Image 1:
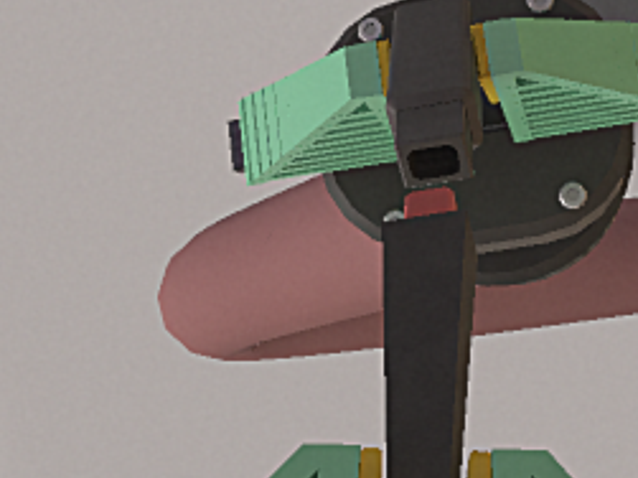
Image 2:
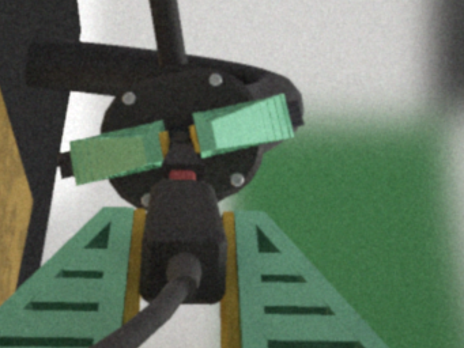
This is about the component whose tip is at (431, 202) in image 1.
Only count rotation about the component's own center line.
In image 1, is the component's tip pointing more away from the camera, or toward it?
Away
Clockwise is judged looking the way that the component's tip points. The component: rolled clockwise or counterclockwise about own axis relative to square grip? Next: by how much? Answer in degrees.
Counterclockwise, 15°
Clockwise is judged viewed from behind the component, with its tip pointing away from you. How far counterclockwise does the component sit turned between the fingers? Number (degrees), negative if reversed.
15
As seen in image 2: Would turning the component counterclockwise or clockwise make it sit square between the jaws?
Counterclockwise
